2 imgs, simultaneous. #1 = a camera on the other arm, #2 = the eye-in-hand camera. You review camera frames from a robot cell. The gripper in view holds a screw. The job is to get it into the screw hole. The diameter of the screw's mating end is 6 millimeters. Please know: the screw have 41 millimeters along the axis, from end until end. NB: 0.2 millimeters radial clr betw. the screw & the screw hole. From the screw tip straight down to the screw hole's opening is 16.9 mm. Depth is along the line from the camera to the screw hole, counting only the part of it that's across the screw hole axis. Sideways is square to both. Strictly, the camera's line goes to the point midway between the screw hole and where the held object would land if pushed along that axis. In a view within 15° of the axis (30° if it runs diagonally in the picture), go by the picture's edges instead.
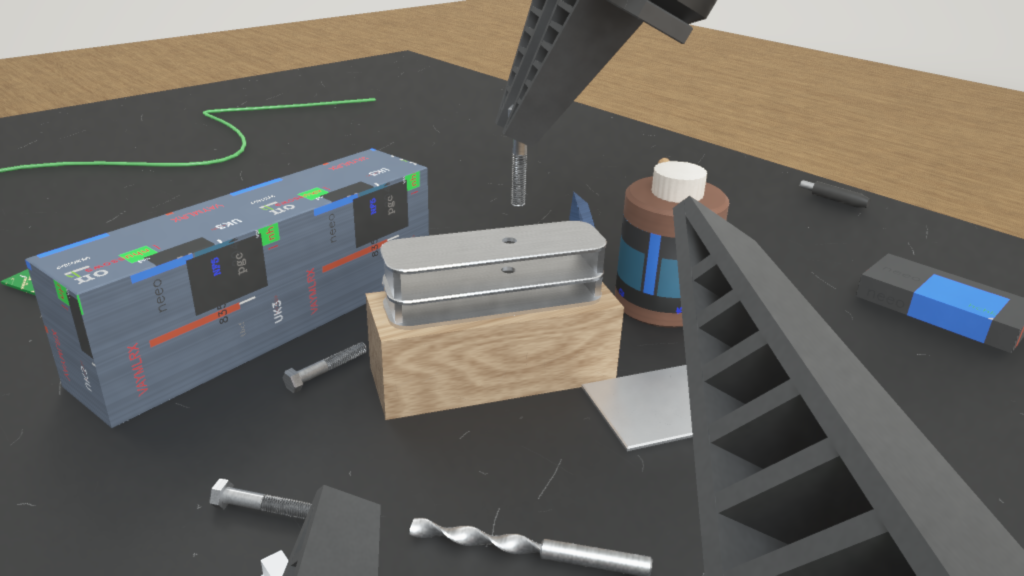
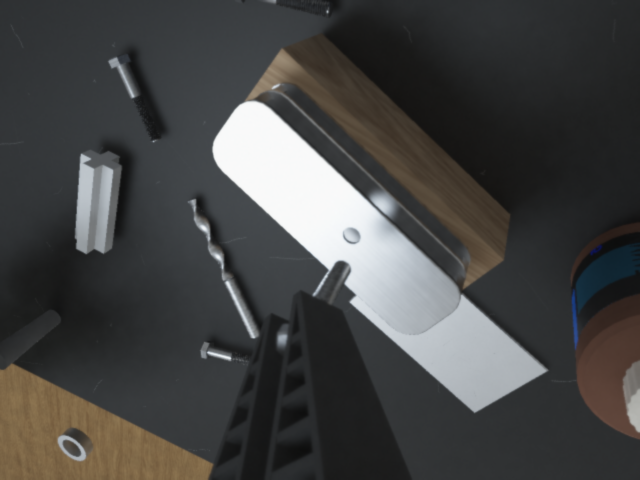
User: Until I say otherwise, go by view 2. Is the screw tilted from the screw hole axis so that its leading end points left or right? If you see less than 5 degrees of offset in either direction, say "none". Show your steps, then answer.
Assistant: Leading end at [342, 267]
10 mm back along its center line: [332, 284]
If it were straight, that would be at [331, 284]
The difference has a component of 0.3 px right
At about 3.47 px/mm, that's 0.3 / 3.47 = 0.1 mm
Its back end leans asin(0.1 / 10) = 1° that way, so its leading end points left
=> none
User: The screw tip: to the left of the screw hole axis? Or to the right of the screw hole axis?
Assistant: Right
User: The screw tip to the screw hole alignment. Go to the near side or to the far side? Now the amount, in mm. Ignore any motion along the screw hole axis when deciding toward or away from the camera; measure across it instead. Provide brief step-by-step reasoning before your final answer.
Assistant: View 2: leading end at [342, 267], screw hole at [351, 235]
View 1: leading end at [518, 203], screw hole at [509, 240]
Let g be the gap along the axis, d the offset away from view 2's camera, and s the offset to the right in view 2
s ≈ 3.2 mm
In view 2 it looks 9.6 mm out along the axis: 0.53 g + 0.85 d - 0.01 s = 9.6
In view 1 it looks 15.5 mm out along the axis: 0.9 g - 0.37 d + 0.22 s = 15.5
Solving: g = 16.8 mm, d = 0.9 mm
=> 0.9 mm to the near side
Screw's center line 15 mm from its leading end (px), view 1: [519, 169]
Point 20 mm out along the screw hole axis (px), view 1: [510, 197]
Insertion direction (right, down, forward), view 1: [-0.03, 0.87, 0.48]
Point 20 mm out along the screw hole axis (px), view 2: [331, 265]
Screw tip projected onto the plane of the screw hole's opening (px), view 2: [358, 243]
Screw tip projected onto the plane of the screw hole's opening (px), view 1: [516, 239]
